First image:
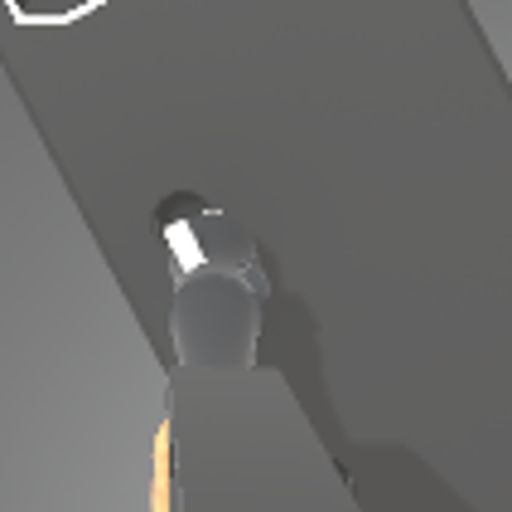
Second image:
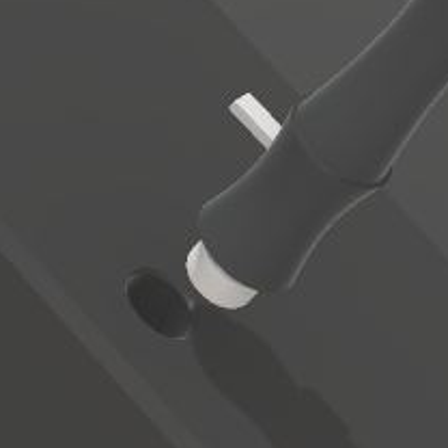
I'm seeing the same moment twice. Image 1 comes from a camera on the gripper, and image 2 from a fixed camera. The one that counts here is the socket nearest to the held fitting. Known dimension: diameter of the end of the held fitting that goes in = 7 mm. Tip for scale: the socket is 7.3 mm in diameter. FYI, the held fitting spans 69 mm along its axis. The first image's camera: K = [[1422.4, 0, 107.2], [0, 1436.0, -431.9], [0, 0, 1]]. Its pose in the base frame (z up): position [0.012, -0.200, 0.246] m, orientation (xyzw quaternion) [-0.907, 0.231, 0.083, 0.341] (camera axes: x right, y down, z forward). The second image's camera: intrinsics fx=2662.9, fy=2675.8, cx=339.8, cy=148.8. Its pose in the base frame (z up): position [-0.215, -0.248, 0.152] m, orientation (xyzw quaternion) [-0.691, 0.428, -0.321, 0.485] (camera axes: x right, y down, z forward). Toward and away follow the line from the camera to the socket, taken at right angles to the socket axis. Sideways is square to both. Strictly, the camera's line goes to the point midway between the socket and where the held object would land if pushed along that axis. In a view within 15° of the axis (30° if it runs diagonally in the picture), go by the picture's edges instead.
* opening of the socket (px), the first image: (183, 222)
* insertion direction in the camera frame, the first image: [0.00, 0.02, 1.00]
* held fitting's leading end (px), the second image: (217, 278)
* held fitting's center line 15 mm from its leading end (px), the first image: (214, 299)
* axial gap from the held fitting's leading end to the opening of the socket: 4.3 mm
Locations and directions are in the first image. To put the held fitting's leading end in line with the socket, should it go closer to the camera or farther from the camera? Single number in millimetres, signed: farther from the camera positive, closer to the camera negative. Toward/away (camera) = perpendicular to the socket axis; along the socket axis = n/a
-0.6
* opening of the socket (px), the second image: (162, 303)
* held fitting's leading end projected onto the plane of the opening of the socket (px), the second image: (190, 306)
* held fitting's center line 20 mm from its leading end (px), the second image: (341, 141)
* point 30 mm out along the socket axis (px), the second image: (364, 95)
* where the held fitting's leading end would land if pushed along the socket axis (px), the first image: (209, 223)
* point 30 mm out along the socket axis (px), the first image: (198, 349)
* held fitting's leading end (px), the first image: (212, 239)
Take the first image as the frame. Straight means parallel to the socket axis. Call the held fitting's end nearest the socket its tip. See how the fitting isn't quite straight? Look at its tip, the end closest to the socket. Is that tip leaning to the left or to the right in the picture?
Right
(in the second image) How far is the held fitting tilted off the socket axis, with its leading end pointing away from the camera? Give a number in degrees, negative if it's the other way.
3
